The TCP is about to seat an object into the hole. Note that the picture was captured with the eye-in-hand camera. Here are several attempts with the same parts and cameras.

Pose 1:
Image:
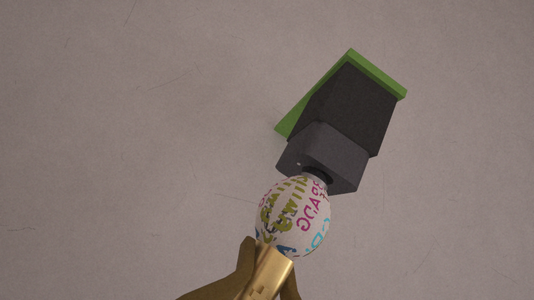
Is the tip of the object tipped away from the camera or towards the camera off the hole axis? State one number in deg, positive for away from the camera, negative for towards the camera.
1
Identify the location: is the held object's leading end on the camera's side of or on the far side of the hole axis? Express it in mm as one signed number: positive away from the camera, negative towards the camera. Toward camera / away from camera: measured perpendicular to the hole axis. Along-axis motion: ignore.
-4.0
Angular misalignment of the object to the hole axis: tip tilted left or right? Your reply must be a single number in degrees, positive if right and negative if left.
5

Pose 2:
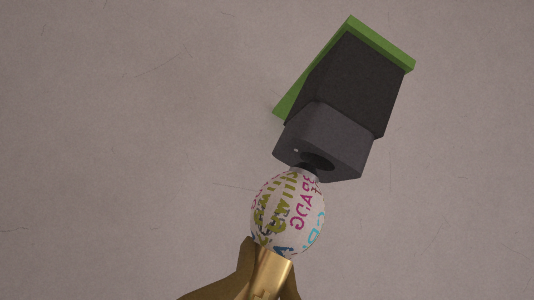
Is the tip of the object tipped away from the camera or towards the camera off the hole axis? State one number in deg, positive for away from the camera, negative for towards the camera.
0
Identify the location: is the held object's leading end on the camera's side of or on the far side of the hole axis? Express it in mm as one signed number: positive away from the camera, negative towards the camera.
4.9
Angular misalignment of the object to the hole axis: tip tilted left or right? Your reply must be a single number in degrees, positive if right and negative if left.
0

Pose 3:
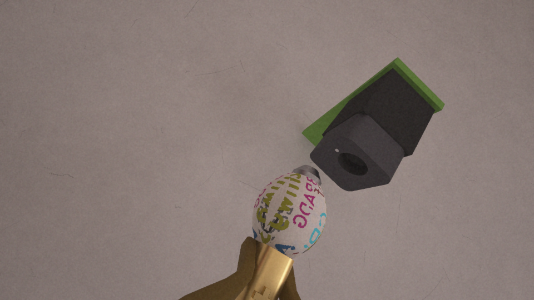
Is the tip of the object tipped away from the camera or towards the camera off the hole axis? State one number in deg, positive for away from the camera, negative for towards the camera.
-6
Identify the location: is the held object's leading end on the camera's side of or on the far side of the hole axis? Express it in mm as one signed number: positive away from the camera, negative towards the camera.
-7.3
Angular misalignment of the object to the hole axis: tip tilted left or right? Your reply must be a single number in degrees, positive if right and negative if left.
-10

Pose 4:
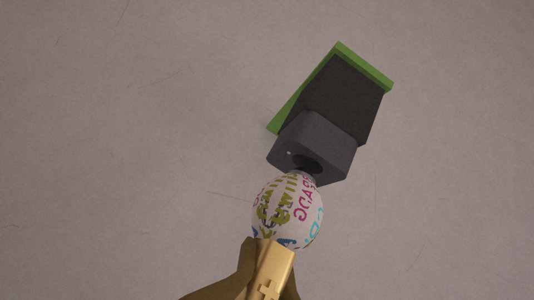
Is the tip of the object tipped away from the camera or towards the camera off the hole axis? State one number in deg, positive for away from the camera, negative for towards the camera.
6
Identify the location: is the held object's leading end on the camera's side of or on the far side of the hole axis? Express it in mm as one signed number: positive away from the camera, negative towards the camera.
3.2
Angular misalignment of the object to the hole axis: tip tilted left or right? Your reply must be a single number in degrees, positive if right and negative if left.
-2

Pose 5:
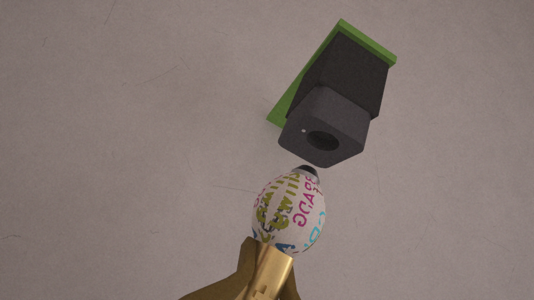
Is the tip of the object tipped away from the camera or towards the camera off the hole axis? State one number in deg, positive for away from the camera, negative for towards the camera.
-2
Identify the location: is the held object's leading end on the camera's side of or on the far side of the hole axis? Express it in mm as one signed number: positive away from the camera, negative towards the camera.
3.9
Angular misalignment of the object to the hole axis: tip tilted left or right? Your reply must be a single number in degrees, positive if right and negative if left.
5

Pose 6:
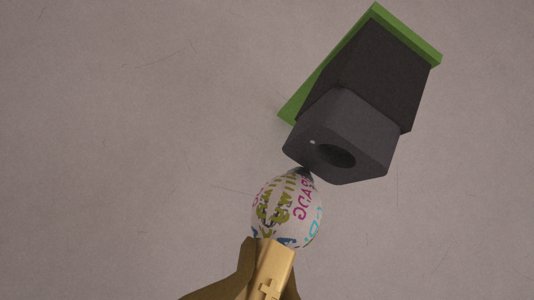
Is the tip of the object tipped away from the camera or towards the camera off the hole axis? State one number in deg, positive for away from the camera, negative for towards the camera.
9
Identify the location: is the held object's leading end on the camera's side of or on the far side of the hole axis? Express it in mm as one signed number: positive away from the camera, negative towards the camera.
28.3
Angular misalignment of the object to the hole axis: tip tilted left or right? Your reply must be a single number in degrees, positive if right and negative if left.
-4

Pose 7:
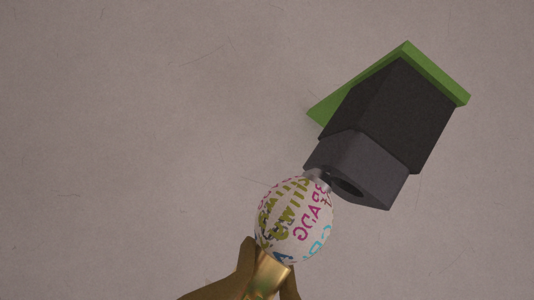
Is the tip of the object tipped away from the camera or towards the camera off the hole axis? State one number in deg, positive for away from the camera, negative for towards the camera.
0
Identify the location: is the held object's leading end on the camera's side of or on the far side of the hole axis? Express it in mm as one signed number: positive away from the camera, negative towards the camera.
-6.5
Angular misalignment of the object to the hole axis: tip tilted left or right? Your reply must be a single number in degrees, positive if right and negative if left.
0

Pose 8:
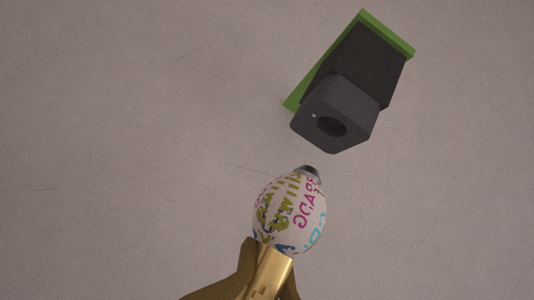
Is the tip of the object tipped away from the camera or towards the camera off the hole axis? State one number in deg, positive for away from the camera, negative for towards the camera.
0
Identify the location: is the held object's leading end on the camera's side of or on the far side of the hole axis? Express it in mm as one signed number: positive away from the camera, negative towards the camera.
0.0
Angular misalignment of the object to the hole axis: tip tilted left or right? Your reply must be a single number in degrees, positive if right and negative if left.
0
